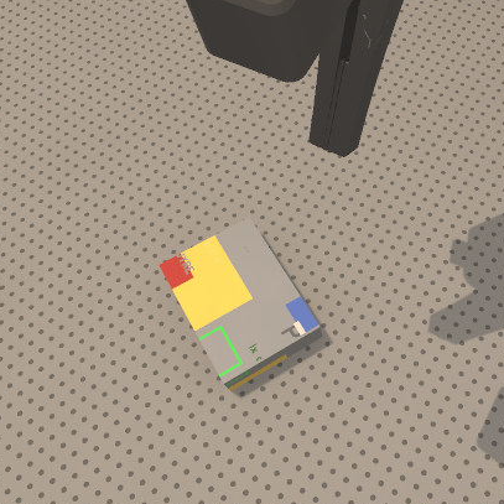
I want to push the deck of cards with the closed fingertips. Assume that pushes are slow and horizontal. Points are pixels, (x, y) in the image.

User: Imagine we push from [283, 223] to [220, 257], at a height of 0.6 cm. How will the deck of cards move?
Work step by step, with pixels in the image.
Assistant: In the image, it goes mostly left.
The center of mass is at [240, 300].
The push's line passes above the center of mass.
Pushing left, above the center of mass, turns it counterclockwise.
Answer: It slides, and turns counterclockwise by about 30° (seen from above).
